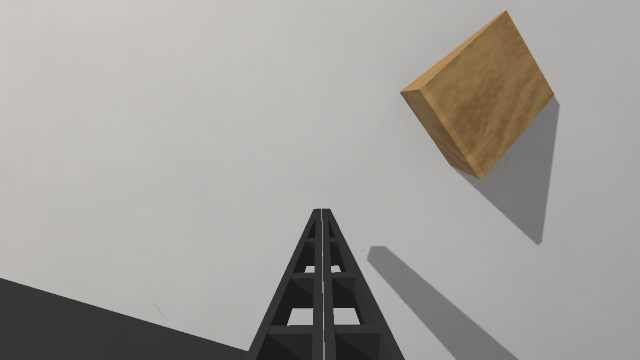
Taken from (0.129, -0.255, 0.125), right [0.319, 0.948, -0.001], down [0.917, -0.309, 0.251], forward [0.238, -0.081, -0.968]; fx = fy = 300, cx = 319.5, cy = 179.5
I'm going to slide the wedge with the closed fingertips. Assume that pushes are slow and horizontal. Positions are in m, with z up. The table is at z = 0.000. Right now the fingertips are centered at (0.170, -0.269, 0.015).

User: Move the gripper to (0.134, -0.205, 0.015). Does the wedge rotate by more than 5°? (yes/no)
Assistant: yes

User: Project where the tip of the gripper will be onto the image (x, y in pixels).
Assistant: (463, 68)
